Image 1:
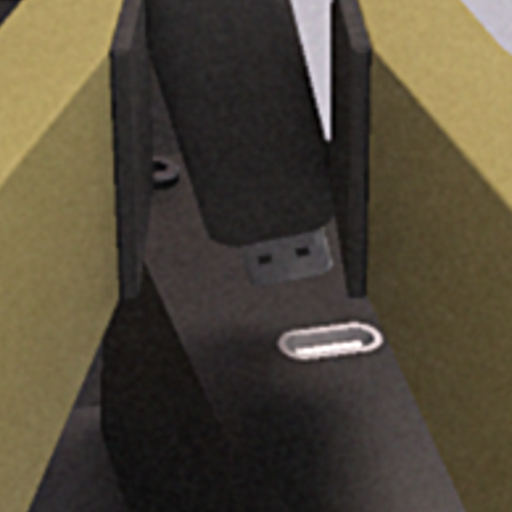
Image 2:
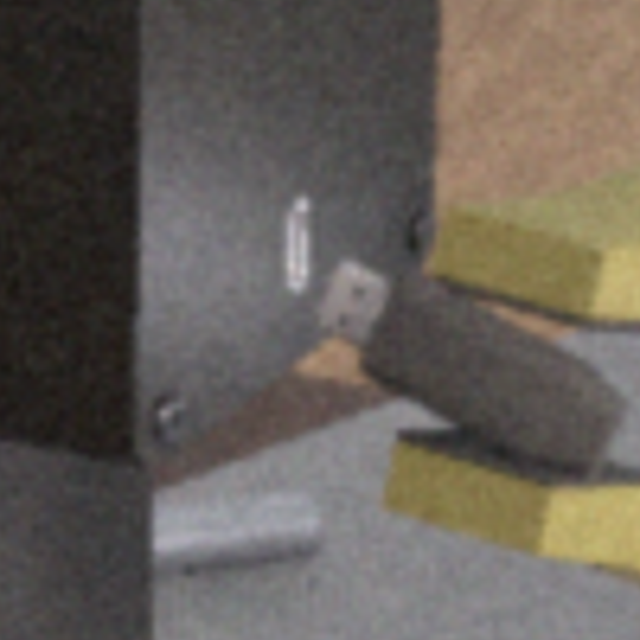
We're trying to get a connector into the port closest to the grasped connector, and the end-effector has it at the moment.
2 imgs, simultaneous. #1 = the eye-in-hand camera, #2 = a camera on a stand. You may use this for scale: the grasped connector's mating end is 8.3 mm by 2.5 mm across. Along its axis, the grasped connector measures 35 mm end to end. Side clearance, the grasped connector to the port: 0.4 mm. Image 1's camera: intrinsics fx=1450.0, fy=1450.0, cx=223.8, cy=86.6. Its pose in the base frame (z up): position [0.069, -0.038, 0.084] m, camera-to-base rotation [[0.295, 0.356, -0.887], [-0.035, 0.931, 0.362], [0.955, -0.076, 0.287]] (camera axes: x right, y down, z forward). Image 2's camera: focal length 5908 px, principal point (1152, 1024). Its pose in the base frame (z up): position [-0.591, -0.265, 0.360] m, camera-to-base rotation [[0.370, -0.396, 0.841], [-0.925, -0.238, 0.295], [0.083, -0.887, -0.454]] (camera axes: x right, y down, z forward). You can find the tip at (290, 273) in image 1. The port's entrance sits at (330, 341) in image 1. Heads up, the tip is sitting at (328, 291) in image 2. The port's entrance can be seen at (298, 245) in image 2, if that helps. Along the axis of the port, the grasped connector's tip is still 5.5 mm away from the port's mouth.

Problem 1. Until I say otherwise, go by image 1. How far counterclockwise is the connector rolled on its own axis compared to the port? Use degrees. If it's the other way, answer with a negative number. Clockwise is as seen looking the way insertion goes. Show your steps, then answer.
Across its tip, its midline runs from (249, 281) to (332, 265)
Matched to the port, that would run from (251, 289) to (329, 257)
So it's rolled about 17° clockwise
Final answer: -17

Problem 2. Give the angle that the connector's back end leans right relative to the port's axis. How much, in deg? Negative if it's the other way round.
-16

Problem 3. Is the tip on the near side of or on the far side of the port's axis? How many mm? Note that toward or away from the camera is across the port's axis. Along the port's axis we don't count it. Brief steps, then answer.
Image 1: tip at (290, 273), port at (330, 341)
Image 2: tip at (328, 291), port at (298, 245)
Let g be the gap along the axis, d the offset away from image 1's camera, and s the offset to the right in image 1
s ≈ -4.4 mm
In image 1 it looks 5.9 mm out along the axis: 0.82 g + 0.57 d + 0.01 s = 5.9
In image 2 it looks 4.0 mm out along the axis: 0.92 g - 0.39 d + 0.01 s = 4.0
Solving: g = 5.5 mm, d = 2.5 mm
Final answer: 2.5 mm to the far side

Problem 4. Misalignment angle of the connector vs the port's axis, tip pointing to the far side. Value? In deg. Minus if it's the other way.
9
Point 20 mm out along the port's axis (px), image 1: (349, 158)
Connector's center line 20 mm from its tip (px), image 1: (242, 104)
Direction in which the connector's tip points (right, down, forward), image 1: [0.24, 0.82, 0.52]
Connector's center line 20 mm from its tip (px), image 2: (487, 375)
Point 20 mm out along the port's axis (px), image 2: (466, 277)
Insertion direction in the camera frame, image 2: [-0.95, -0.21, 0.23]
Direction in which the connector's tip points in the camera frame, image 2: [-0.88, -0.47, 0.05]
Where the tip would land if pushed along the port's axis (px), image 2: (282, 283)
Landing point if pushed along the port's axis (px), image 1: (286, 320)

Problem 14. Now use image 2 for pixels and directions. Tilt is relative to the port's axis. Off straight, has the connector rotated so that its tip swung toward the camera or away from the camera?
Toward the camera

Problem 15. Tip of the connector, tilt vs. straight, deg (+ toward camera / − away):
8°

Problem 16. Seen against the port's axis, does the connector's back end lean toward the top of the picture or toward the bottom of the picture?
Down

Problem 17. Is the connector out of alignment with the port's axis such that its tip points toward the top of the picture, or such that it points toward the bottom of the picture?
Up
